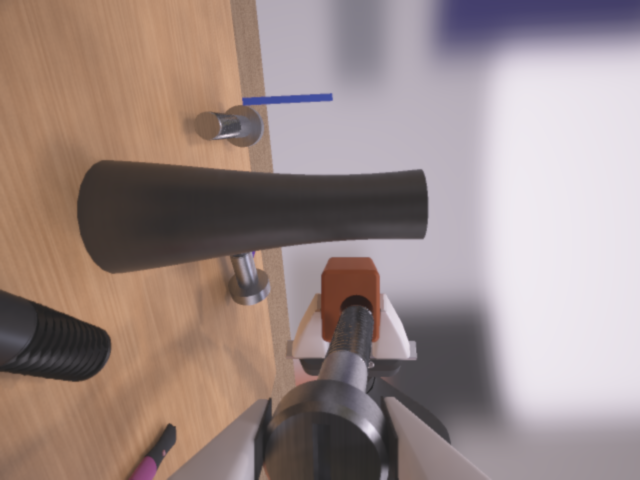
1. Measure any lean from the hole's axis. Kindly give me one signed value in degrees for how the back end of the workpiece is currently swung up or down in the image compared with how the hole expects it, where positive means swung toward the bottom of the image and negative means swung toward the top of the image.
+6°

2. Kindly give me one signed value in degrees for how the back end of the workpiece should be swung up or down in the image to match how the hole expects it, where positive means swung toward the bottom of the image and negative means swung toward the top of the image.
-6°

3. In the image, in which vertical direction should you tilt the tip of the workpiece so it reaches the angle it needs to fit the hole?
Down

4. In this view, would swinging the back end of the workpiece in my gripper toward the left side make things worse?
Yes

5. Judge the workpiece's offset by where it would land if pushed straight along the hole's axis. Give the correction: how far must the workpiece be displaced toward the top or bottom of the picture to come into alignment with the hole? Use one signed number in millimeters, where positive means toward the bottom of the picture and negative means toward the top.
-3 mm

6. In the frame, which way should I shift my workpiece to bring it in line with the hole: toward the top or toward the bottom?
top
